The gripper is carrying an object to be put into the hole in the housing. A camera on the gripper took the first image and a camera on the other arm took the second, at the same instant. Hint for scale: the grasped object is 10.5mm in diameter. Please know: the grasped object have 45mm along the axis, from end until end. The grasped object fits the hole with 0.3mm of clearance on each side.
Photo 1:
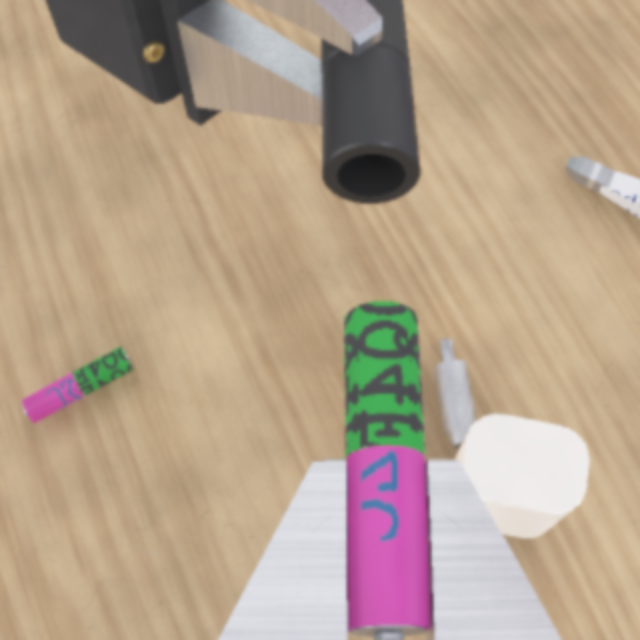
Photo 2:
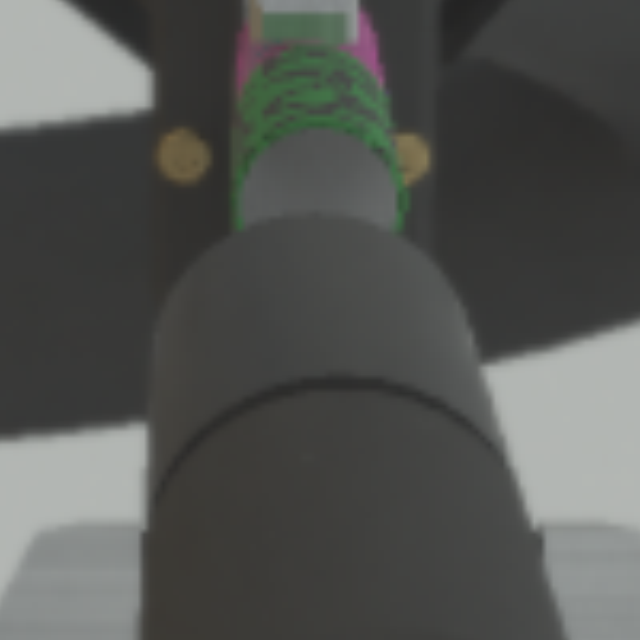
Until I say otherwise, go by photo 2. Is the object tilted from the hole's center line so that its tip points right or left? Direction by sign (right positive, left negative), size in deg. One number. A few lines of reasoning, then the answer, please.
Tip at (318, 204)
30 mm back along its center line: (310, 90)
If it were straight, that would be at (298, 89)
The difference has a component of 11.3 px right
At about 13.99 px/mm, that's 11.3 / 13.99 = 0.8 mm
Its back end leans asin(0.8 / 30) = 2° that way, so its tip points left
Answer: -2
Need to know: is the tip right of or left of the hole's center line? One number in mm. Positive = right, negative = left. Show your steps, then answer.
Tip at (318, 204), hole at (311, 365)
Gap along the axis ≈ 27.6 mm
Pushed straight in, it lands at (345, 357)
Its miss has a component of 34.0 px right
Scale that way ≈ 20.14 px/mm
Offset = 34.0 / 20.14 = 1.7 mm
Answer: 1.7
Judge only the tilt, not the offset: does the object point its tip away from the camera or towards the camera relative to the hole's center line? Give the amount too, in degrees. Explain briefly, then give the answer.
Tip at (318, 204)
30 mm back along its center line: (310, 90)
If it were straight, that would be at (298, 89)
The difference has a component of 3.4 px away from the camera
At about 13.55 px/mm, that's 3.4 / 13.55 = 0.3 mm
Its back end leans asin(0.3 / 30) = 1° that way, so its tip points towards the camera
Answer: Towards, 1°
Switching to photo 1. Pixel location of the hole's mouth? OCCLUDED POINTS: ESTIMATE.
(371, 175)
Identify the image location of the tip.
(380, 318)
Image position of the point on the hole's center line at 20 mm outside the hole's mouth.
(375, 279)
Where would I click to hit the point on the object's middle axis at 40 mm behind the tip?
(388, 600)
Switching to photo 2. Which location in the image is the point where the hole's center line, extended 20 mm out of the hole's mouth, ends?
(296, 247)
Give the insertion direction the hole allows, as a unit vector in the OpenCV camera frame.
[0.00, 0.39, -0.92]
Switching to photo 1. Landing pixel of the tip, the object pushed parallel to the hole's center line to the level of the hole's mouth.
(374, 169)
